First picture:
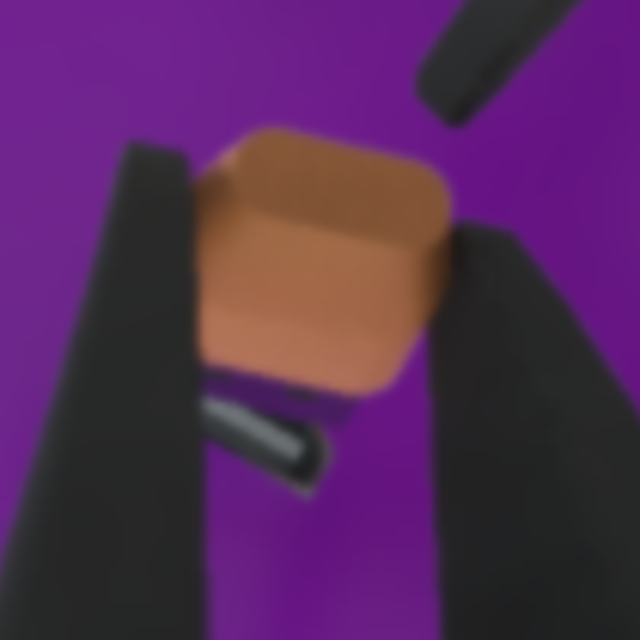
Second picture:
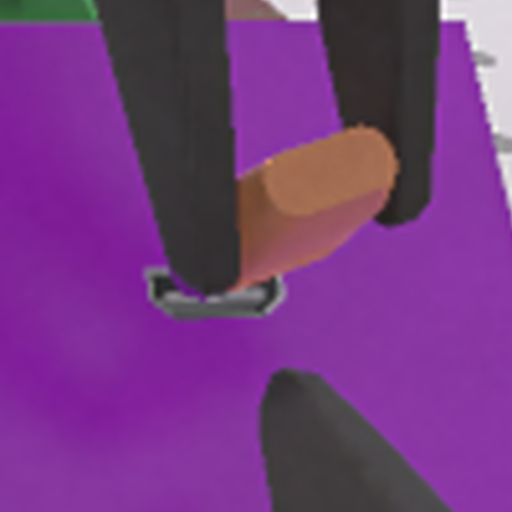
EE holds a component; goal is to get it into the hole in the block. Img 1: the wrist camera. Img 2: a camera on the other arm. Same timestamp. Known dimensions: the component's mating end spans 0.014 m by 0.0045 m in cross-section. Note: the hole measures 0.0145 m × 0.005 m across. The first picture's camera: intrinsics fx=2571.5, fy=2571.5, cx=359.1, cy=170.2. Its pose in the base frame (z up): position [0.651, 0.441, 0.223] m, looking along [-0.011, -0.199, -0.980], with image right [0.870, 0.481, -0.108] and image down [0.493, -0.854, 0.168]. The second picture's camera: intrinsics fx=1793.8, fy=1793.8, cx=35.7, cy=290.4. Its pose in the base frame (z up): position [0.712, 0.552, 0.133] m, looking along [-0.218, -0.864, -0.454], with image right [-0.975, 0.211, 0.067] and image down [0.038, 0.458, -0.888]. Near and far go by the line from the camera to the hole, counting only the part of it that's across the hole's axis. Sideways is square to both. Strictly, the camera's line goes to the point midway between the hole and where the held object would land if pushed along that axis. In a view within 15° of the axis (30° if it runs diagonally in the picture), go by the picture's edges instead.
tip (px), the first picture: (250, 381)
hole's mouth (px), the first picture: (235, 410)
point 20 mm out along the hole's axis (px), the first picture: (289, 310)
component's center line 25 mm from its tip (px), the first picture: (330, 213)
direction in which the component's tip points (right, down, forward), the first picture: [-0.24, 0.49, 0.84]
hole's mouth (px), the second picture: (217, 292)
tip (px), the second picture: (233, 269)
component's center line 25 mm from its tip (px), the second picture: (318, 183)
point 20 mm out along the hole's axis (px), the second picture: (272, 214)
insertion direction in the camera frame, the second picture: [-0.19, 0.40, 0.90]
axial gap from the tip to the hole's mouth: 6.2 mm
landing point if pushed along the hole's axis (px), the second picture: (217, 292)
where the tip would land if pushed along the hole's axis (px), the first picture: (235, 410)
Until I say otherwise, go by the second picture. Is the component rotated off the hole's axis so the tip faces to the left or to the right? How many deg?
left, 2°
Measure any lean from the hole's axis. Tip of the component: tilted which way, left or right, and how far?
2° to the left
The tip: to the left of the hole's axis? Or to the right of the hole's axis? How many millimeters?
0.0 mm
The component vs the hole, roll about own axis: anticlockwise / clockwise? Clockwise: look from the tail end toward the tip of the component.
anticlockwise
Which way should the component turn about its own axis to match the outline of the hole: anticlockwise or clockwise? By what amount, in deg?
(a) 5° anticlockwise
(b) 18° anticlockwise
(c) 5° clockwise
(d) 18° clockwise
d
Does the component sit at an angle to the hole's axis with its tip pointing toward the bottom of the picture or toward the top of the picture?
up
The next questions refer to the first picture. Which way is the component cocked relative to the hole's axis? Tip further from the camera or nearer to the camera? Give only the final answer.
nearer
